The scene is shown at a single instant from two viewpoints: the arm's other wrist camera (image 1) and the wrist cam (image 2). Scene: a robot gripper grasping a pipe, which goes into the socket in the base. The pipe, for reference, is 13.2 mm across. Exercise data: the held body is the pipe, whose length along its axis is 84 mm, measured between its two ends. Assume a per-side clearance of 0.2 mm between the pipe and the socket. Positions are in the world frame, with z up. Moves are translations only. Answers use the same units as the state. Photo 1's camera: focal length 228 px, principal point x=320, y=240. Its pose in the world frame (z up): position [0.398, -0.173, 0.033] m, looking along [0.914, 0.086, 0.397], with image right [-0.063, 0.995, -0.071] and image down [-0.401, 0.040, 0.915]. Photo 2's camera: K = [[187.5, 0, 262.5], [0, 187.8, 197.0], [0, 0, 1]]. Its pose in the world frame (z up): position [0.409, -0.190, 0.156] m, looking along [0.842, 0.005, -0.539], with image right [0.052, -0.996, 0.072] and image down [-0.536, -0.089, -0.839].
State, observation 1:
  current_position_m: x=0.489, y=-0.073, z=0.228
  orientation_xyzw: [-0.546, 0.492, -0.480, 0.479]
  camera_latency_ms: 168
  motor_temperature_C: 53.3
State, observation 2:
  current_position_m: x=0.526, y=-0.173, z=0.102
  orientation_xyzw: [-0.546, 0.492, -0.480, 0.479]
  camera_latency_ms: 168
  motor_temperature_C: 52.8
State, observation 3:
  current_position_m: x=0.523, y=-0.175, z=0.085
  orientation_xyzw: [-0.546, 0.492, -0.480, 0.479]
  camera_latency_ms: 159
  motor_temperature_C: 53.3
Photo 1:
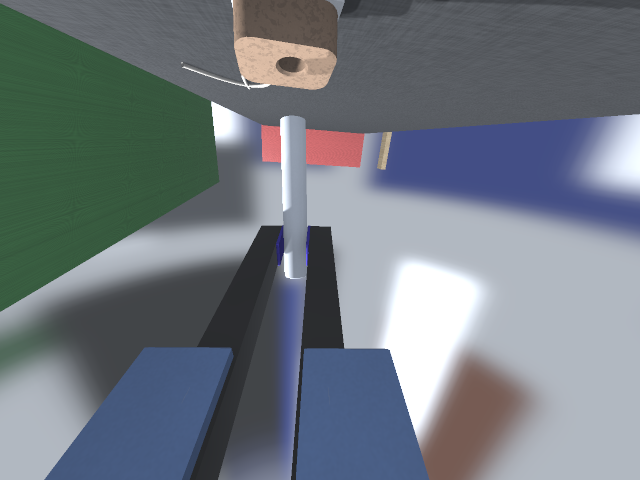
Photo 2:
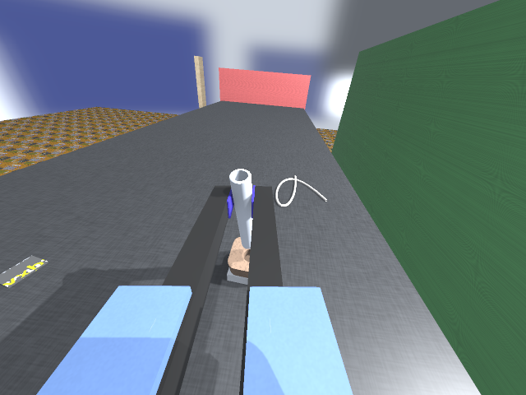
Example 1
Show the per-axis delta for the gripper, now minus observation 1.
x=0.034, y=-0.102, z=-0.143
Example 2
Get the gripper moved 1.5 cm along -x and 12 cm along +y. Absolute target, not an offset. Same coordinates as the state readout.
x=0.508, y=-0.055, z=0.085
